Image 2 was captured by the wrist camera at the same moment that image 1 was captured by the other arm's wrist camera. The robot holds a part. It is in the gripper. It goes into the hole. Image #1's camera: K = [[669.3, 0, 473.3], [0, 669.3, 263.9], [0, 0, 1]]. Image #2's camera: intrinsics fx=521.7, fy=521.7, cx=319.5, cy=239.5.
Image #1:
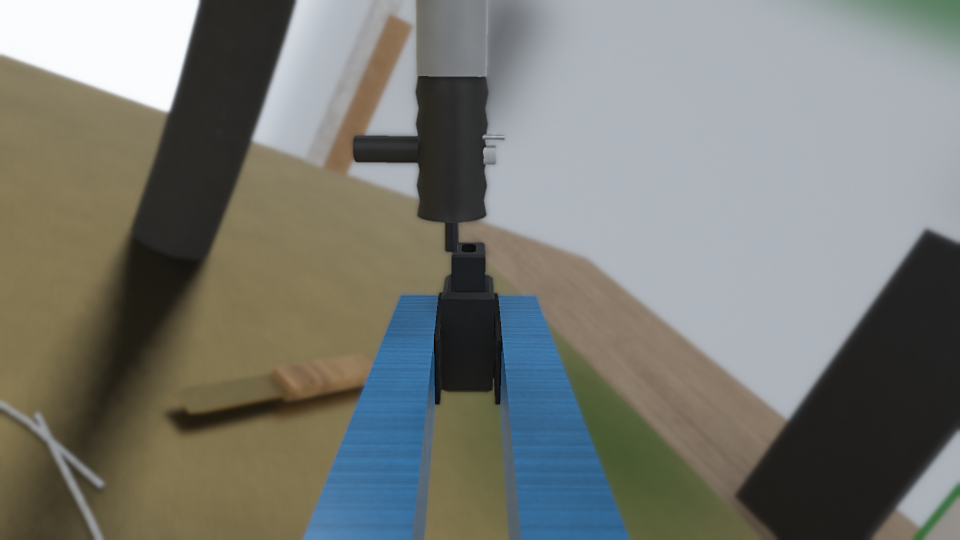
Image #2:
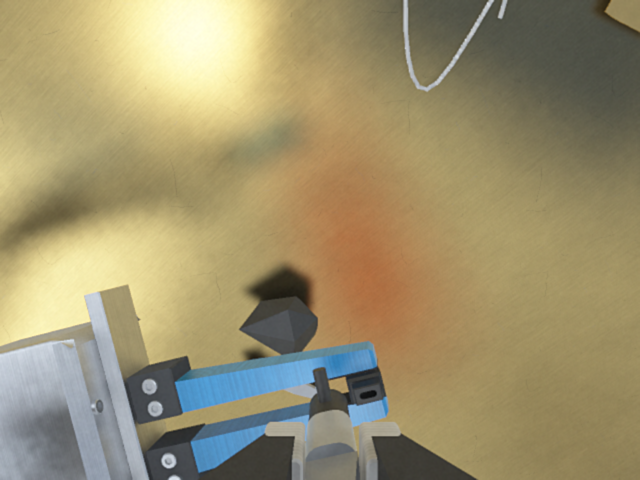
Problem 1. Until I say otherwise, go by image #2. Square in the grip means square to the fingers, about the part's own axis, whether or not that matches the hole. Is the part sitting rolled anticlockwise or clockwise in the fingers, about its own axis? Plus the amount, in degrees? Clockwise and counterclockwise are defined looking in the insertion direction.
12 degrees anticlockwise
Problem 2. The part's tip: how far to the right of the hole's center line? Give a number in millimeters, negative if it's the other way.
-12.8
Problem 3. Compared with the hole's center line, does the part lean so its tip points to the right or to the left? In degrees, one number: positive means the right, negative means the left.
0
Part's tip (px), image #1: (451, 248)
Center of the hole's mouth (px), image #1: (468, 248)
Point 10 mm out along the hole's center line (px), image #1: (469, 188)
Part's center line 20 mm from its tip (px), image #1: (452, 109)
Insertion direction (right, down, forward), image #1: [-0.01, 0.96, 0.28]
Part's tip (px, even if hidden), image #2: (328, 400)
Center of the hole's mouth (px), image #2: (368, 394)
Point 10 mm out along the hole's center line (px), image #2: (371, 404)
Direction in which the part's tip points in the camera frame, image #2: [0.00, -0.01, 1.00]
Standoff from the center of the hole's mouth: 3.3 mm
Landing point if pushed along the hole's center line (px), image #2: (328, 397)
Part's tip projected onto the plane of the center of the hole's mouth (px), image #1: (451, 269)
